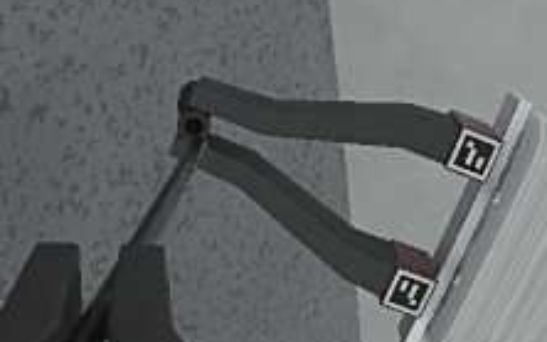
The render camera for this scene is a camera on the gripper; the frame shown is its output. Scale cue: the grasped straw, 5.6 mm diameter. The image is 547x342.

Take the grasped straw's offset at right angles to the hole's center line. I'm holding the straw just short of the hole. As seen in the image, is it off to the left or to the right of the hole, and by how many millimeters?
To the right, 2 mm

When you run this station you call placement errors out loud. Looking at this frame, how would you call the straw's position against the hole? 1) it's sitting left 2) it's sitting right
2

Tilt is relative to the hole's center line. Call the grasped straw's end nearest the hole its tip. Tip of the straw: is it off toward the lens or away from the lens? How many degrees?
Away from the lens, 3.2°

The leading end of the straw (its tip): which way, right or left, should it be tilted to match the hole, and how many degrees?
Left, 6.0°

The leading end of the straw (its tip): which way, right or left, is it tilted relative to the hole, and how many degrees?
Right, 6.0°
